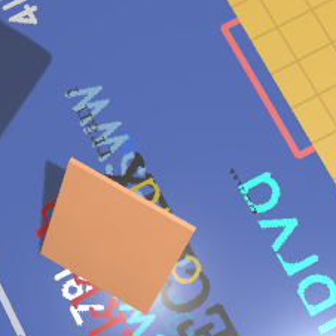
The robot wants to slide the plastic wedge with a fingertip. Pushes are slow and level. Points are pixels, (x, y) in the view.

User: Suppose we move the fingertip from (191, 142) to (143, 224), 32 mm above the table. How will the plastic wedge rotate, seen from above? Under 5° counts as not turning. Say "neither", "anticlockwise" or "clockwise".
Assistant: clockwise
